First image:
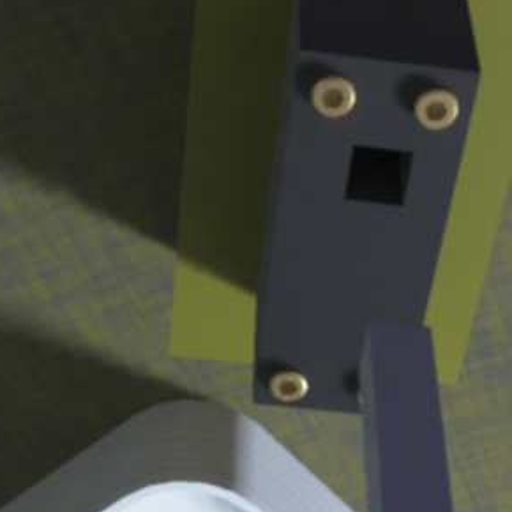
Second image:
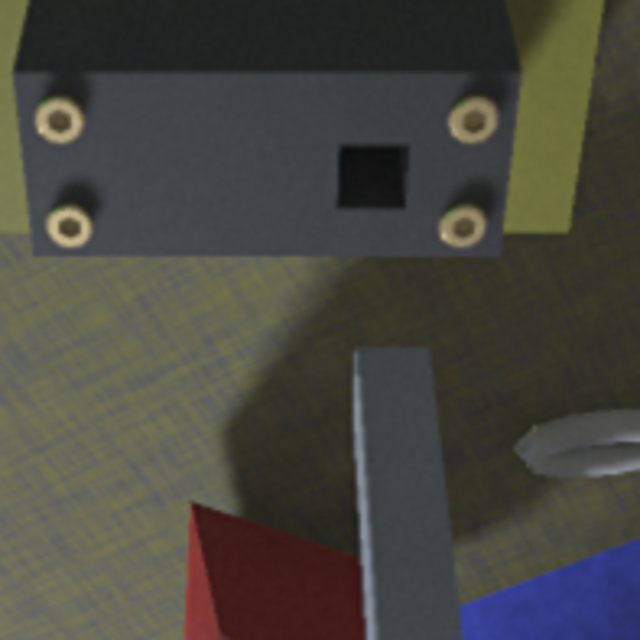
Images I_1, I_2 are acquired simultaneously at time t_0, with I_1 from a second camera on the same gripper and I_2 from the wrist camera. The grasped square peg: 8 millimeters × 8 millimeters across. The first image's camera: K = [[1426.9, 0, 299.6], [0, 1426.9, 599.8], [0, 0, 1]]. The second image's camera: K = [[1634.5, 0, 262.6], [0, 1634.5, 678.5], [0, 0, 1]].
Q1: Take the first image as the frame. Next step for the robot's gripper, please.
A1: It's lined up and straight, so slide it straight in.
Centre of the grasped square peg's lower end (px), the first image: [394, 348]
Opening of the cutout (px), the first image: [378, 176]
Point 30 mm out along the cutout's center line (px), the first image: [387, 291]
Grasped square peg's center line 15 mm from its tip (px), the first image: [401, 423]
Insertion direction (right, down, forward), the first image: [0.00, -0.72, 0.69]
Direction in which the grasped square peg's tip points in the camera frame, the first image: [-0.01, -0.72, 0.69]
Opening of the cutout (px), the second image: [372, 177]
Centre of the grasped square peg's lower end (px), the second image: [390, 377]
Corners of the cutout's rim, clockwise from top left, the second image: [338, 145], [410, 145], [405, 209], [336, 209]
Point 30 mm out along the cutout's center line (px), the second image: [384, 309]
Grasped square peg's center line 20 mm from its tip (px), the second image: [401, 495]
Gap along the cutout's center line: 42.7 mm
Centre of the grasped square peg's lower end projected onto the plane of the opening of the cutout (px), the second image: [372, 180]
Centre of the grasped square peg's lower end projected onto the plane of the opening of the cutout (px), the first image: [381, 176]
